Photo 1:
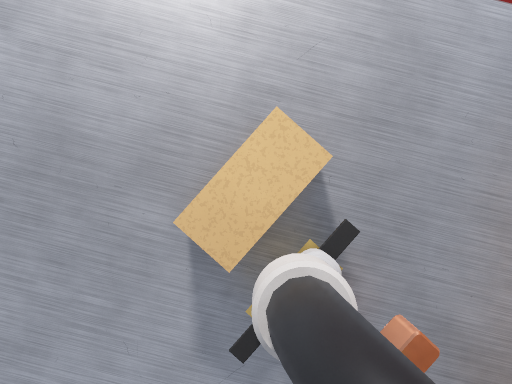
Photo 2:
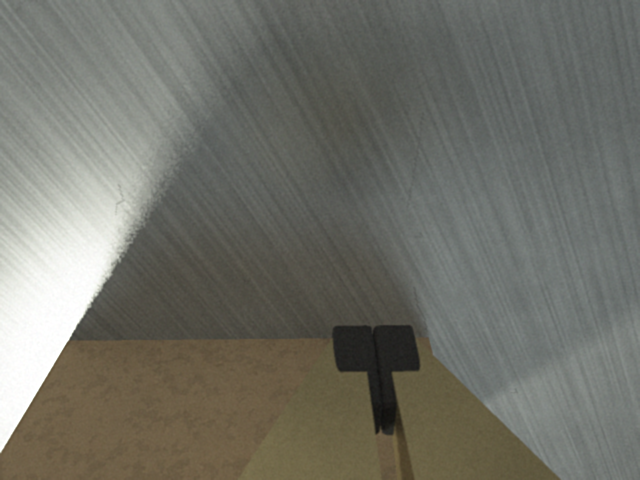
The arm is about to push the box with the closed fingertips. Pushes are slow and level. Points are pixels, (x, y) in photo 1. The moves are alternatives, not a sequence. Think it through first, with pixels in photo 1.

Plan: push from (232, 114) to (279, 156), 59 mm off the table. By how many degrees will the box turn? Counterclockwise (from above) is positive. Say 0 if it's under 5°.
Center of mass: (253, 190)
Looking along the push, its line passes 33 mm left of the center of mass.
Pushing on the left turns it clockwise.
Answer: -23

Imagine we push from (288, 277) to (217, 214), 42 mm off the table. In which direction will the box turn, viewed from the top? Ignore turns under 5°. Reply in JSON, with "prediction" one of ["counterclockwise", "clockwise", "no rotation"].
Center of mass: (253, 190)
Looking along the push, its line passes 34 mm left of the center of mass.
Pushing on the left turns it clockwise.
Answer: {"prediction": "clockwise"}

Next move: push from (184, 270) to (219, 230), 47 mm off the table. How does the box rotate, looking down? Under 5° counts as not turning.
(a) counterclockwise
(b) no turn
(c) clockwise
Center of mass: (253, 190)
Looking along the push, its line passes 1 mm right of the center of mass.
That leaves almost no lever to turn it.
Answer: b

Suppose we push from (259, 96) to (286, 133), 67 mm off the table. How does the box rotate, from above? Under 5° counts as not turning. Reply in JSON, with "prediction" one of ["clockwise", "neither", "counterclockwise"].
Center of mass: (253, 190)
Looking along the push, its line passes 46 mm left of the center of mass.
Pushing on the left turns it clockwise.
Answer: {"prediction": "clockwise"}
